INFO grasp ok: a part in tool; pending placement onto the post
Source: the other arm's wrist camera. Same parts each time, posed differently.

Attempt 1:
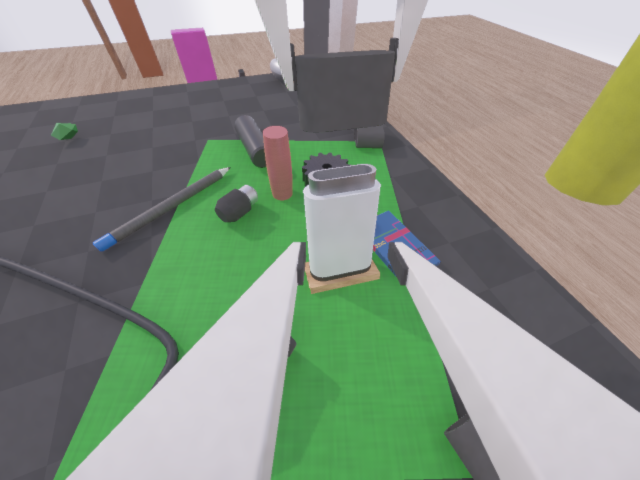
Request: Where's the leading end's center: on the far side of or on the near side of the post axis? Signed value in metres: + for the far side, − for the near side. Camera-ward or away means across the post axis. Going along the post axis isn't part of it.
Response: 0.0000
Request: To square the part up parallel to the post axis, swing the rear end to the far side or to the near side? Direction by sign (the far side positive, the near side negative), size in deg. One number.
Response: 0
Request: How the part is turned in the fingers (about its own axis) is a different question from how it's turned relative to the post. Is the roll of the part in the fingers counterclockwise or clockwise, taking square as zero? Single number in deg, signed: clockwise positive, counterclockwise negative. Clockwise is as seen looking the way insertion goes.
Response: 0
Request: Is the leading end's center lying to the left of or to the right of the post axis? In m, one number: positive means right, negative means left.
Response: 0.0000
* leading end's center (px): (343, 123)
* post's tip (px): (342, 172)
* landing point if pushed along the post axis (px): (342, 172)

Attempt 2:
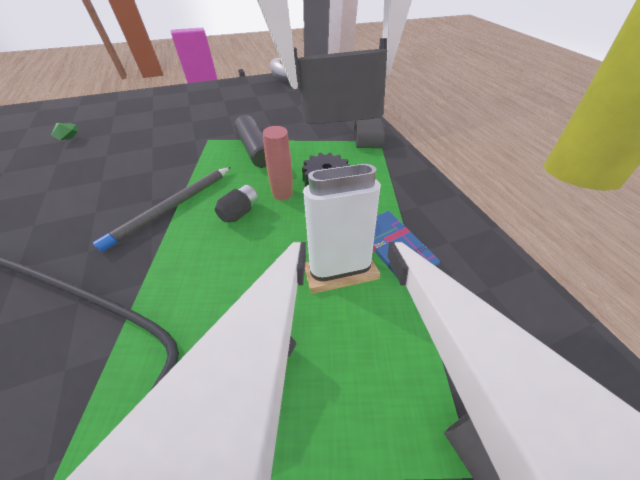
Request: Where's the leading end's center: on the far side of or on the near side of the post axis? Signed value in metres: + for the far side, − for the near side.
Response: 0.0198
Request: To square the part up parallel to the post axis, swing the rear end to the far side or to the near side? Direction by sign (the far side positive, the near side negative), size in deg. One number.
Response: 0
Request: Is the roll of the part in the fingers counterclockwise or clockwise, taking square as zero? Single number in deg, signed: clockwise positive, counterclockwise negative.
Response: 15
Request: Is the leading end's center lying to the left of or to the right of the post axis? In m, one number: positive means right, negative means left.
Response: -0.0004
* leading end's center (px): (343, 116)
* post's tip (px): (342, 172)
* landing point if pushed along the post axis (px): (342, 158)

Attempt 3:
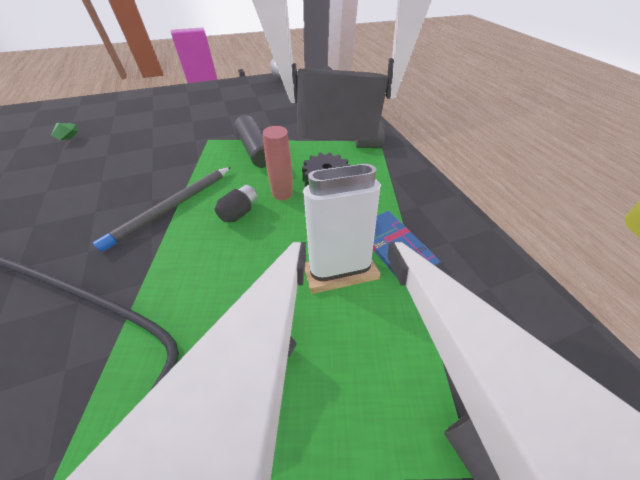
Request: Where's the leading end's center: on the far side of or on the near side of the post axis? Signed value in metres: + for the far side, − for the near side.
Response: 0.0102
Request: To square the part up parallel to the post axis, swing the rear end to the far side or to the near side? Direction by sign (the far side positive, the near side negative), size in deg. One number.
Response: -2
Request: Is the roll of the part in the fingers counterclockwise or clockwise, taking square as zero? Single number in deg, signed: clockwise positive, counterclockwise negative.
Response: -11
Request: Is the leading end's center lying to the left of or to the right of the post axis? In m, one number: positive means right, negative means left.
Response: -0.0034
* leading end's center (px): (337, 134)
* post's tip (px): (342, 172)
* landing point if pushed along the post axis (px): (337, 165)

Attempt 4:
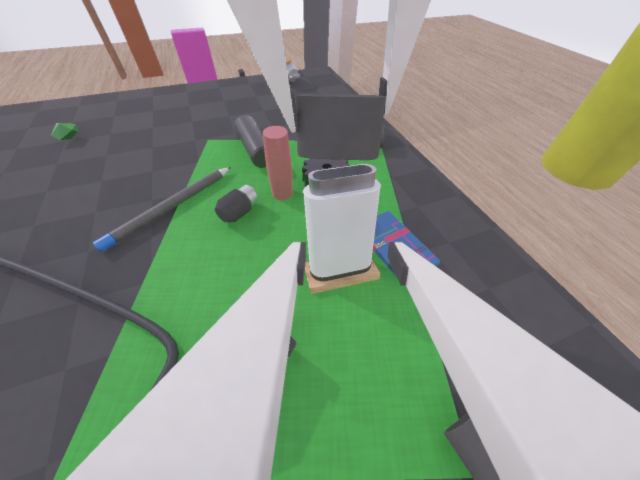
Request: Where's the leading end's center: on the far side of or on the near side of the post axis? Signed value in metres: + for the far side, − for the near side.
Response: 0.0027
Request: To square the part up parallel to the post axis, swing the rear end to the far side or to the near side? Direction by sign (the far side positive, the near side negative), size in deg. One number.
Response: -8
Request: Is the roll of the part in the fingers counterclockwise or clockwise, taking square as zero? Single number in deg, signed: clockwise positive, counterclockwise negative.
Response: 18
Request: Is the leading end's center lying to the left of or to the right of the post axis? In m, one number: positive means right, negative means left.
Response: -0.0031
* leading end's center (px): (337, 155)
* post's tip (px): (342, 172)
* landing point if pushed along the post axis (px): (337, 170)

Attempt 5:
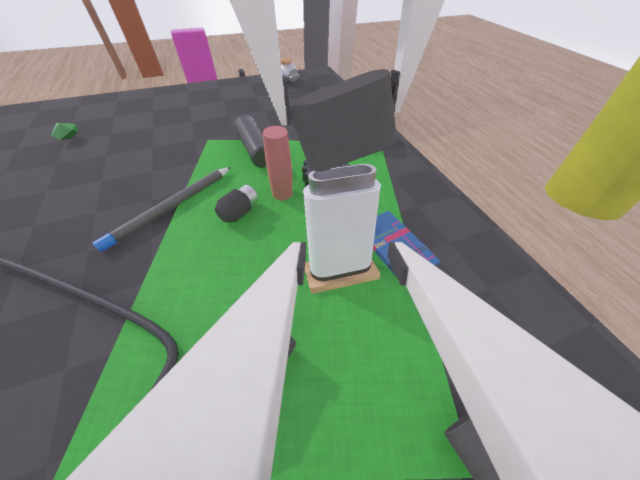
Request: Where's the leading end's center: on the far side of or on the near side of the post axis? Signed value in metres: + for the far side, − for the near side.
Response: -0.0127
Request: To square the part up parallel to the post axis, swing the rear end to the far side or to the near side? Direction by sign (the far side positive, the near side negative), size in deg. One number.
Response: 4
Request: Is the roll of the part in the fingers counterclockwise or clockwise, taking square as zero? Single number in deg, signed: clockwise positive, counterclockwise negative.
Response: 6
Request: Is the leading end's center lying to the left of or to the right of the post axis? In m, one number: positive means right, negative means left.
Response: 0.0046
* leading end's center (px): (351, 152)
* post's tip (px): (342, 172)
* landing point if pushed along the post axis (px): (350, 182)

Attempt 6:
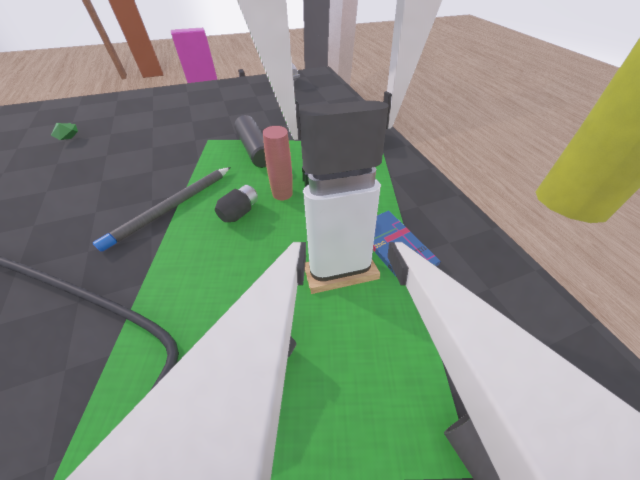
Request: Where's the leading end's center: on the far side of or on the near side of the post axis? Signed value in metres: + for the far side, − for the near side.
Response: 0.0001
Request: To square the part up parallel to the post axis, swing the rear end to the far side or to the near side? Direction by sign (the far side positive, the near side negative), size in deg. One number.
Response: 0
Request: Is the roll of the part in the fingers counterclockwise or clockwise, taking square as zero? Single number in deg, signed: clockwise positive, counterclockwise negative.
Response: 0
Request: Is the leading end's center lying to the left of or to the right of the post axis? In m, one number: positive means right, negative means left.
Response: 0.0000
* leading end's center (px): (342, 164)
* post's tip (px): (342, 172)
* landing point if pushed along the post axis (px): (342, 172)

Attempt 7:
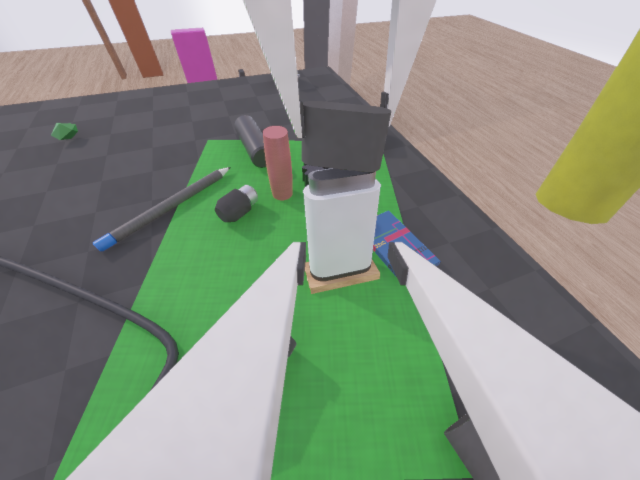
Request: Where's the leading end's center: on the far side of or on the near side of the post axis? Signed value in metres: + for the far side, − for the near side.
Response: 0.0034
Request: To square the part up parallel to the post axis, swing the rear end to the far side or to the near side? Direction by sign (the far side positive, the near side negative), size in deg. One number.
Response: -3
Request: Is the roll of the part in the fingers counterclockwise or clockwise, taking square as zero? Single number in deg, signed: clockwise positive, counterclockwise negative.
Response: 23
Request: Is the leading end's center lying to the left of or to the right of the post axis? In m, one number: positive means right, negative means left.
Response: -0.0013
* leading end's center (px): (340, 163)
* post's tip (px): (342, 172)
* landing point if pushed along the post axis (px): (340, 169)

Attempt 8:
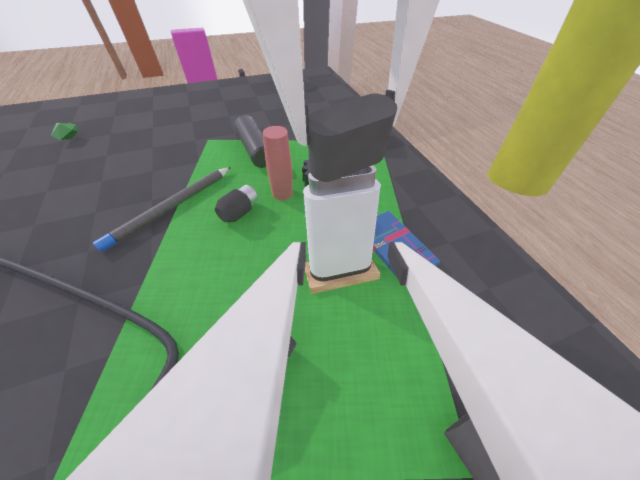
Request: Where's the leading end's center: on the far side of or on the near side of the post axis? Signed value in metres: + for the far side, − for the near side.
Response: 0.0007
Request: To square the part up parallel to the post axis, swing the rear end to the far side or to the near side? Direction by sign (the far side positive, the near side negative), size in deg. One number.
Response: 20
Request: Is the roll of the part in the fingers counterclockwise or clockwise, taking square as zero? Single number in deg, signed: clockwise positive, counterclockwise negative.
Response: -1
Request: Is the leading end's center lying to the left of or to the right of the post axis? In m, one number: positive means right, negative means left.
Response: 0.0025
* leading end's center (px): (347, 161)
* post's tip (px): (342, 172)
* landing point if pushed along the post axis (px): (346, 171)
